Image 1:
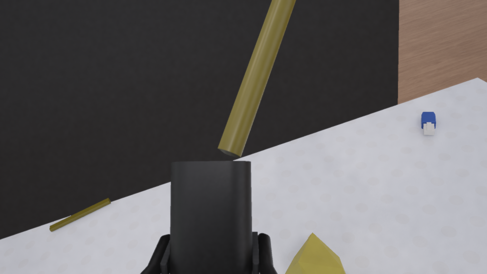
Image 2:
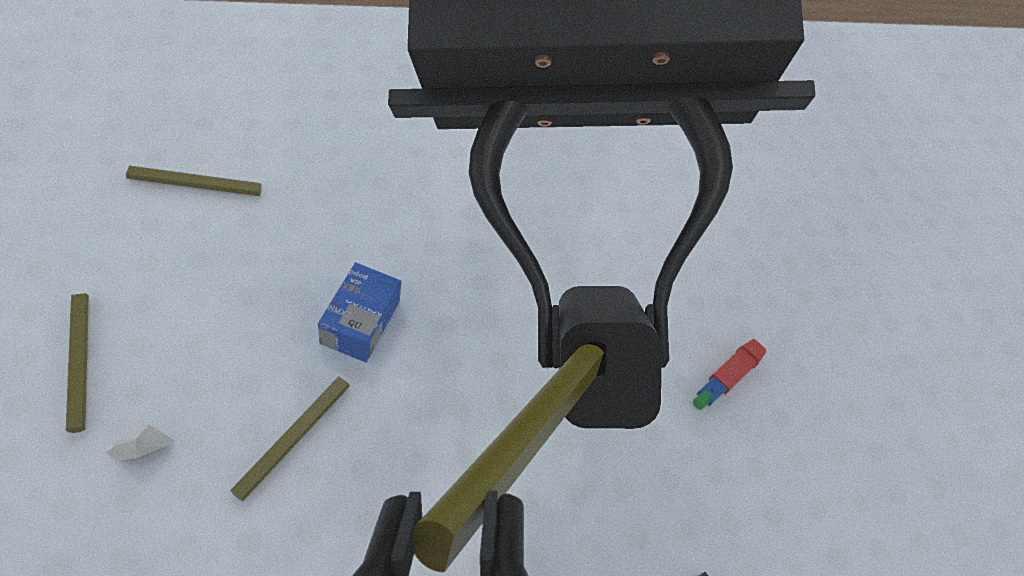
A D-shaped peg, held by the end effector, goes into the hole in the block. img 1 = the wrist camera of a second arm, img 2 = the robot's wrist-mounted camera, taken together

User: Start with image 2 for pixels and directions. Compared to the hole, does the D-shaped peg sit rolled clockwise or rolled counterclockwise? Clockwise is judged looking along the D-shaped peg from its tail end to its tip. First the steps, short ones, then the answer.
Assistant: Across its tip, its midline runs from (577, 355) to (603, 366)
Matched to the hole, that would run from (577, 359) to (603, 362)
So it's rolled about 17° clockwise
=> Clockwise
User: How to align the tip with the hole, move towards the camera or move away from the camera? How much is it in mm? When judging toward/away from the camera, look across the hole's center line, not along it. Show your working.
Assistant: Image 2: tip at (590, 361), hole at (594, 359)
Image 1: tip at (228, 153), hole at (224, 162)
Let g be the gap along the axis, d the offset away from image 2's camera, and s the offset to the right in image 2
s ≈ -1.2 mm
In image 2 it looks 0.2 mm out along the axis: 0.28 g + 0.96 d + 0.01 s = 0.2
In image 1 it looks 3.1 mm out along the axis: 1.0 g - 0.05 d + 0.01 s = 3.1
Solving: g = 3.1 mm, d = -0.7 mm
=> 0.7 mm away
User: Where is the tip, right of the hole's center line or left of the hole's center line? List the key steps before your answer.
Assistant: Tip at (590, 361), hole at (594, 359)
Gap along the axis ≈ 3.0 mm
Pushed straight in, it lands at (589, 357)
Its miss has a component of 4.5 px left
Scale that way ≈ 3.91 px/mm
Offset = 4.5 / 3.91 = 1.2 mm
=> Left
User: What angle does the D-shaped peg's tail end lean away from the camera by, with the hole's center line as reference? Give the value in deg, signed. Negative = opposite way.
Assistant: 1
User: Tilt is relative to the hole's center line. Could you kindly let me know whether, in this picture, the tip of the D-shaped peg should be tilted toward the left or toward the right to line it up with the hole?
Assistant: The tip should be tilted toward the left.
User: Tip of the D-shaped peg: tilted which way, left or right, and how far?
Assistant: 20° to the right
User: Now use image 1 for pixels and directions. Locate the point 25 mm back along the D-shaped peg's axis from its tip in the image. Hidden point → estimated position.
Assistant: (252, 85)
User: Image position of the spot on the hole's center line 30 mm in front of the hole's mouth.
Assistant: (223, 74)
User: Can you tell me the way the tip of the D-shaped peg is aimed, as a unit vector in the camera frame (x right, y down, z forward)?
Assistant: [-0.33, 0.93, -0.19]
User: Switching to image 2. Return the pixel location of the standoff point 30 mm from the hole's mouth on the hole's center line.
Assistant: (603, 398)
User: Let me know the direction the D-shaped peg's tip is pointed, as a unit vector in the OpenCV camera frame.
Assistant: [0.38, -0.26, 0.89]
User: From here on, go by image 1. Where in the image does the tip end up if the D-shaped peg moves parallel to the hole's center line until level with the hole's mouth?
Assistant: (228, 162)
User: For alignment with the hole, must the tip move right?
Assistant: No
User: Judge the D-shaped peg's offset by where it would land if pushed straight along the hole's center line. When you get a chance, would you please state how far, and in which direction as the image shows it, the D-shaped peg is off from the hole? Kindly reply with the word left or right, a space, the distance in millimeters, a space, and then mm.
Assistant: right 1.2 mm
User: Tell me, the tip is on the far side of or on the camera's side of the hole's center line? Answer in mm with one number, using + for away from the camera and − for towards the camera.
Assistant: -0.6
